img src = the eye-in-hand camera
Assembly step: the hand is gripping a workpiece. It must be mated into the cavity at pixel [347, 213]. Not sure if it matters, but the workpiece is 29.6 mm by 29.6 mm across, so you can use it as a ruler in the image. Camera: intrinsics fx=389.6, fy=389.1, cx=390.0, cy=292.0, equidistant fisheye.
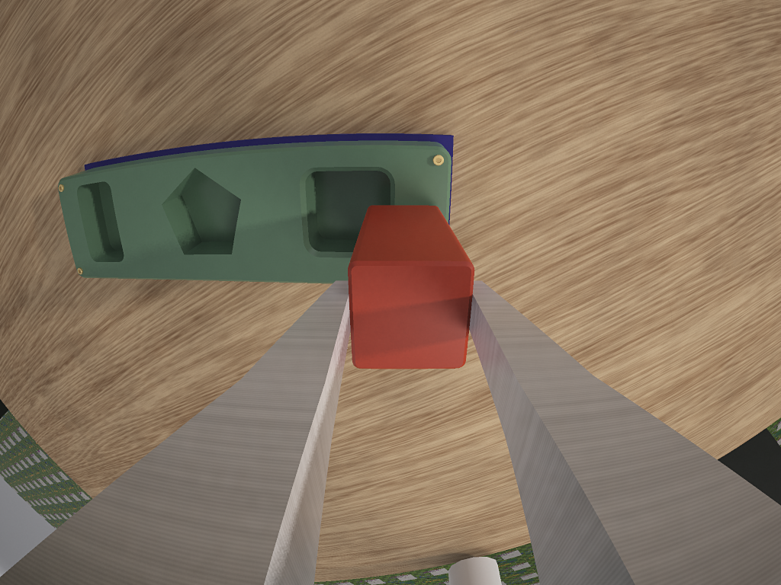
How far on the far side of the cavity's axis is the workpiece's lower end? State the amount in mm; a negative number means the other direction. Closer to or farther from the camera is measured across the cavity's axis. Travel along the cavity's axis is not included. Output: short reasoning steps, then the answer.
Tip at (403, 239), cavity at (347, 213)
Gap along the axis ≈ 3.6 mm
Pushed straight in, it lands at (403, 236)
Its miss has a component of 3.6 px further from the camera
Scale that way ≈ 2.23 px/mm
Offset = 3.6 / 2.23 = 1.6 mm
So: 1.6

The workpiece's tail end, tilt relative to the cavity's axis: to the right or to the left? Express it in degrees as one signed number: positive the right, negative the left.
2

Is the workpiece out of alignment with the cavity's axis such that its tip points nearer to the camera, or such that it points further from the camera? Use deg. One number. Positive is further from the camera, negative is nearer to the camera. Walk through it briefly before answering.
Tip at (403, 239)
50 mm back along its center line: (407, 283)
If it were straight, that would be at (397, 291)
The difference has a component of 10.9 px nearer to the camera
At about 3.03 px/mm, that's 10.9 / 3.03 = 3.6 mm
Its tail end leans asin(3.6 / 50) = 4° that way, so its tip points further from the camera
So: 4

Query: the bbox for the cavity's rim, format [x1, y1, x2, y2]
[303, 171, 390, 254]

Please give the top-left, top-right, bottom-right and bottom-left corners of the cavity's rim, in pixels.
(303, 172), (390, 171), (389, 254), (308, 253)

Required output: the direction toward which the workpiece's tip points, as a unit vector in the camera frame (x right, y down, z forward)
[0.01, -0.39, 0.92]
